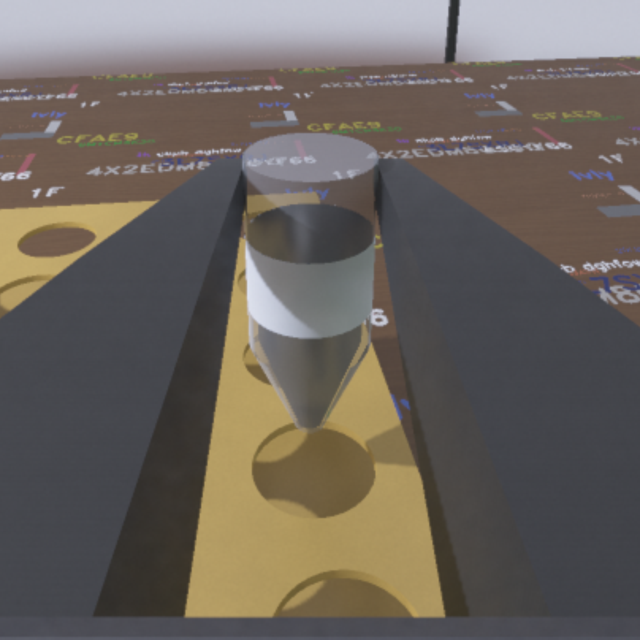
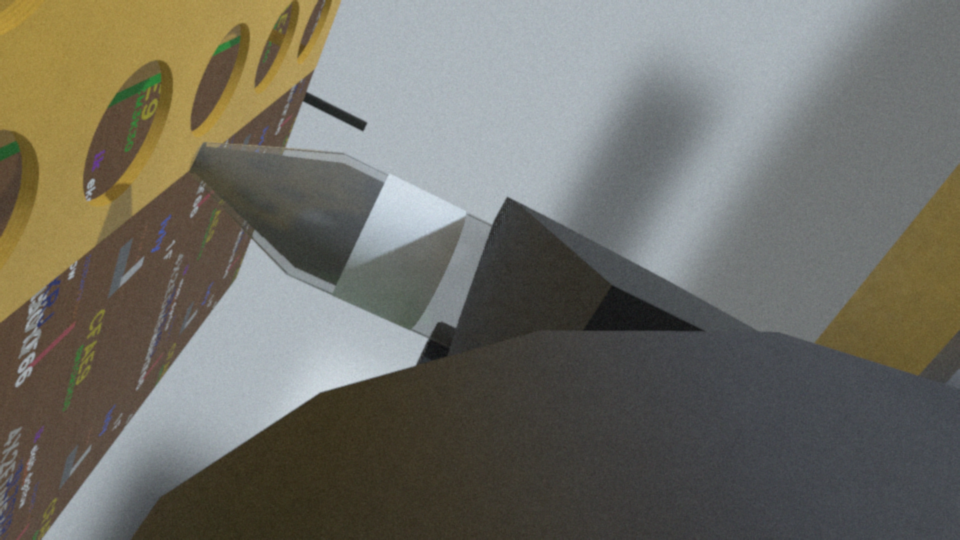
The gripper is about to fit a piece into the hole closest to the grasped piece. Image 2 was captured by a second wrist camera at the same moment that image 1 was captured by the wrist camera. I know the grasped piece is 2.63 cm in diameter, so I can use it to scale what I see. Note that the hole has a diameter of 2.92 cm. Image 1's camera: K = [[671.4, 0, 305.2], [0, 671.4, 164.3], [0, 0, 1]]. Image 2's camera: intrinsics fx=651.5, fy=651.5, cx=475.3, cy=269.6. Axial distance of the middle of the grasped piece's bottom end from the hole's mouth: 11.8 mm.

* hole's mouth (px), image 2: (131, 134)
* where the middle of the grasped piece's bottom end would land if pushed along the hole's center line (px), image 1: (309, 461)
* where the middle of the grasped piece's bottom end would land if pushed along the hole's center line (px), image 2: (135, 128)
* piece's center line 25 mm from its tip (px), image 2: (322, 216)
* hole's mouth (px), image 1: (313, 465)
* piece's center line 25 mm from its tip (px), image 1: (310, 331)
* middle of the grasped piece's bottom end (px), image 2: (197, 158)
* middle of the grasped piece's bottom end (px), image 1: (309, 422)
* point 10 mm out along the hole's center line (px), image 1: (314, 431)

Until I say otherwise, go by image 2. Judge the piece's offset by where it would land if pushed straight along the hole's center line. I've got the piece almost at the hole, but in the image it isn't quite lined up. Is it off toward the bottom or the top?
top

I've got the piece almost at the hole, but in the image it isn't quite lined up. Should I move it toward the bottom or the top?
bottom

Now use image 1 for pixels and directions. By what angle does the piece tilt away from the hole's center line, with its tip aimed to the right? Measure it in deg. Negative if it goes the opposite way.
0.0
